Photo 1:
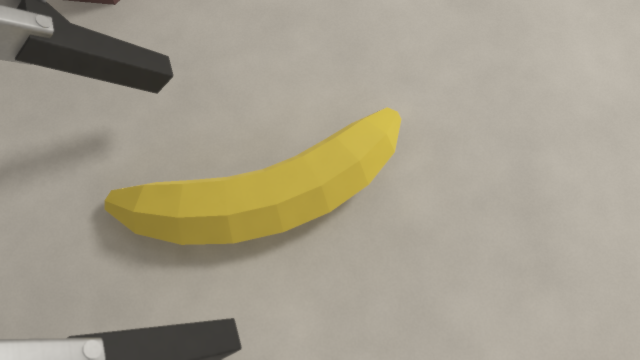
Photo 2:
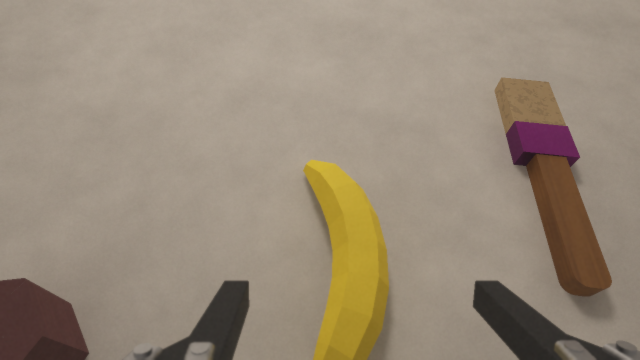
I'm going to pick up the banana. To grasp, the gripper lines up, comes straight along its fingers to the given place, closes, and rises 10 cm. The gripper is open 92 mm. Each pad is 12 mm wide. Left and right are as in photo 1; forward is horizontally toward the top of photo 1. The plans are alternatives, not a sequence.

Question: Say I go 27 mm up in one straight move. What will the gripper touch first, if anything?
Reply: Nothing

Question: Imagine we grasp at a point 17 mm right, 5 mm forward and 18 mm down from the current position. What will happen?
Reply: It's held firmly, and lifts cleanly.

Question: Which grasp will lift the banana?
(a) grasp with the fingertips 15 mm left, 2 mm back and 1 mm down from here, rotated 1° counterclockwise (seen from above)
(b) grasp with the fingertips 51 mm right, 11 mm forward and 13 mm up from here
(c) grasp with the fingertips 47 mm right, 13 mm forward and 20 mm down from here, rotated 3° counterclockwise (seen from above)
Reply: (c)

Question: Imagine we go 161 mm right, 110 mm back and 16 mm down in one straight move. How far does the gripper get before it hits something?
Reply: About 54 mm

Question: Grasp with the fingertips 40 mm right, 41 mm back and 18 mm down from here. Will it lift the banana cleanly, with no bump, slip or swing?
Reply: No

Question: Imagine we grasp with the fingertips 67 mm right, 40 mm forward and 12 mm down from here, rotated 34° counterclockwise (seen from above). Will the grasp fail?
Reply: Yes

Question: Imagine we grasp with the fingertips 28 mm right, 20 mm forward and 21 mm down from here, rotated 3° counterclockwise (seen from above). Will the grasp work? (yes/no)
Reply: yes

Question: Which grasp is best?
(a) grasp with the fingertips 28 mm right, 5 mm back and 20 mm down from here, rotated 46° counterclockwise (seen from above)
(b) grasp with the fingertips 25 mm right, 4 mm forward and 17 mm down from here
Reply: (b)

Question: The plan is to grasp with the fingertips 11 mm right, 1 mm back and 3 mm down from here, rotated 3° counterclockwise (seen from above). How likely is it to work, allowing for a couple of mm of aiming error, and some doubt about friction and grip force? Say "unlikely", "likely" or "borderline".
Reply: borderline

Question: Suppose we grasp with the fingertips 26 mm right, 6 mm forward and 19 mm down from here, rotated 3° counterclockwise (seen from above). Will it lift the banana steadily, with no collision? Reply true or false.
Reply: true

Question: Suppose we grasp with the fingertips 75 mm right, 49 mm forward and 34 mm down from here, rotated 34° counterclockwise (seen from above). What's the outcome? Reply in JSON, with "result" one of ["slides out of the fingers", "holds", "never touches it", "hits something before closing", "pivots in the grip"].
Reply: {"result": "hits something before closing"}
